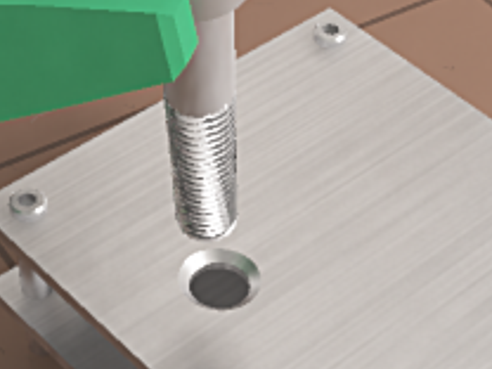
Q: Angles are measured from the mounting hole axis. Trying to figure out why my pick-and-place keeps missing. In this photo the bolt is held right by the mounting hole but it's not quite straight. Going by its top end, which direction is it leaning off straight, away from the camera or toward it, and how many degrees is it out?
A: Toward the camera, 13°

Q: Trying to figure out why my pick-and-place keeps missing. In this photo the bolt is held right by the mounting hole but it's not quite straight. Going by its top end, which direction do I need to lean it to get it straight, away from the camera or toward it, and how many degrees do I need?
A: Away from the camera, 13°

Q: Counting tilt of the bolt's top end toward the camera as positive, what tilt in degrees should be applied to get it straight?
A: -13°

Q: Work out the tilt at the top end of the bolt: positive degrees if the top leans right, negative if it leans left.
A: -3°

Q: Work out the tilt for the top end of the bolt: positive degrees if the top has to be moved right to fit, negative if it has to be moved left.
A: +3°

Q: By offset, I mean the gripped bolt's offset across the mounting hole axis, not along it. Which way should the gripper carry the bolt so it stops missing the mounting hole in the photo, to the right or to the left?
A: It should carry it to the right.

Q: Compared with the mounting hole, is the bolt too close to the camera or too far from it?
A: Too close

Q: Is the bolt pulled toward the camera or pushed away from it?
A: pulled
